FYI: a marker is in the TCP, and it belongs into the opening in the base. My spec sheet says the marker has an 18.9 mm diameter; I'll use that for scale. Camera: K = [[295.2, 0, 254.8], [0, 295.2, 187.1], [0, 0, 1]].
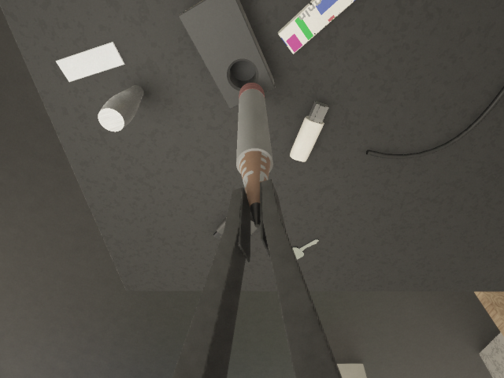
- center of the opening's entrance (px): (242, 75)
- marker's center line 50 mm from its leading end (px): (253, 125)
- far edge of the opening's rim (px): (242, 89)
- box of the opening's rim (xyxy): [229, 61, 256, 89]
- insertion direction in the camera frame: [0.00, -0.61, 0.80]
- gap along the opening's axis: 7 mm
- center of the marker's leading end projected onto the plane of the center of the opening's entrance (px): (251, 91)
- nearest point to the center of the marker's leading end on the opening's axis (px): (242, 78)
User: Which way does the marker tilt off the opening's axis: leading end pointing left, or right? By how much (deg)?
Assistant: left, 1°
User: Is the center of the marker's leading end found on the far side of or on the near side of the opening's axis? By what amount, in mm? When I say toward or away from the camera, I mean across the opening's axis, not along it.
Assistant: far side, 11 mm
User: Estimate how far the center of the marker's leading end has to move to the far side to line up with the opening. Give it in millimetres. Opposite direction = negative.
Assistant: -11
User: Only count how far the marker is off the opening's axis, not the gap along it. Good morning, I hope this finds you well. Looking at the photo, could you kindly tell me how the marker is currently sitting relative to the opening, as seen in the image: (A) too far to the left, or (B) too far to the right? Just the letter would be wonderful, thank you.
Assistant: B
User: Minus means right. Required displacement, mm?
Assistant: 8 mm
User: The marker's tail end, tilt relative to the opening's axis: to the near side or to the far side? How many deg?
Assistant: far side, 1°
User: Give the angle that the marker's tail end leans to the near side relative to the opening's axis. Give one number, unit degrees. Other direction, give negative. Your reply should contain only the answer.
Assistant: -1
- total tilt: 2°
